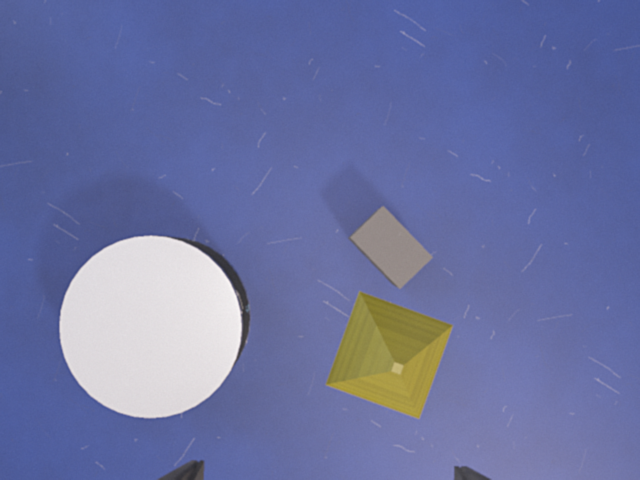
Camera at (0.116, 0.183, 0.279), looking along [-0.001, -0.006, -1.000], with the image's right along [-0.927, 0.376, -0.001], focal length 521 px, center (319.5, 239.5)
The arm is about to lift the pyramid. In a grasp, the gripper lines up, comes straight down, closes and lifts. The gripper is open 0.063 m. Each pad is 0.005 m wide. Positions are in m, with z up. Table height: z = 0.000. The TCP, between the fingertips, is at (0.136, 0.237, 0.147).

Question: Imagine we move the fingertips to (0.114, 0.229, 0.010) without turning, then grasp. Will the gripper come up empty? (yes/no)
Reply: yes

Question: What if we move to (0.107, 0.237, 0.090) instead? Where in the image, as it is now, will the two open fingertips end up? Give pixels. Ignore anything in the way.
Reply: (314, 370) and (488, 374)

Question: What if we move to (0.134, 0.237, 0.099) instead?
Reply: (241, 406) and (424, 410)

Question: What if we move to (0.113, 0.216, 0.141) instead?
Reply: (259, 354) and (496, 359)
